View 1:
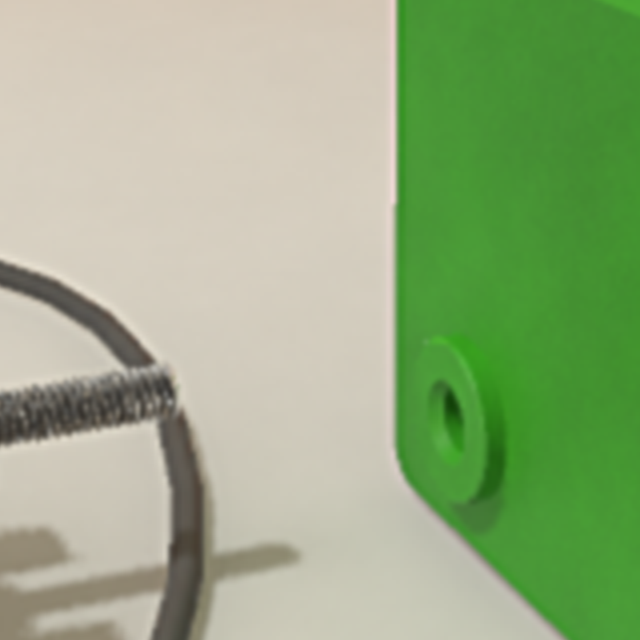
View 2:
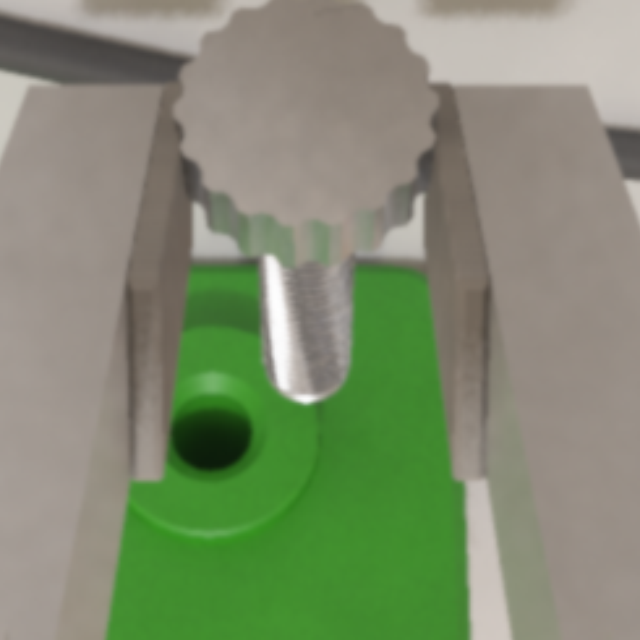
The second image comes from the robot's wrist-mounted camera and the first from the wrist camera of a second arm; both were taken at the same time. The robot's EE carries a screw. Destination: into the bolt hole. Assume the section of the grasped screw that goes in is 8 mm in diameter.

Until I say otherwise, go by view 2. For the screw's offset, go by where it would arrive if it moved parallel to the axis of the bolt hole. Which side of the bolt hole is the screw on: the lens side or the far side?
the lens side

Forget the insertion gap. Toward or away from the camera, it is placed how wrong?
Too much toward the camera
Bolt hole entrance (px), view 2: [211, 426]
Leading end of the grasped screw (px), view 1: [171, 390]

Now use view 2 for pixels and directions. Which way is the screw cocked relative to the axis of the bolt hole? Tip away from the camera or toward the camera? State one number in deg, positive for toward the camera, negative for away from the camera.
0
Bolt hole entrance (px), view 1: [446, 422]
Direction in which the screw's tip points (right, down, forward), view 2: [0.00, 0.54, 0.84]
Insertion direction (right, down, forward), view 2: [0.00, 0.54, 0.84]
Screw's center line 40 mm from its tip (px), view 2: [306, 162]
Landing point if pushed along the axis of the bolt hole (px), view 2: [306, 492]
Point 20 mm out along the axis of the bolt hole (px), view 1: [310, 446]
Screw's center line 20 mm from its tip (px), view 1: [28, 414]
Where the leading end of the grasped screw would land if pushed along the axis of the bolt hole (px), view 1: [416, 348]
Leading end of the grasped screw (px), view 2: [306, 362]
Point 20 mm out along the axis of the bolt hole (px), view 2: [203, 355]

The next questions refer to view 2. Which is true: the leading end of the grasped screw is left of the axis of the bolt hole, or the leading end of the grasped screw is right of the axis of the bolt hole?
Right

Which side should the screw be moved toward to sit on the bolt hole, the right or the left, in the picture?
left
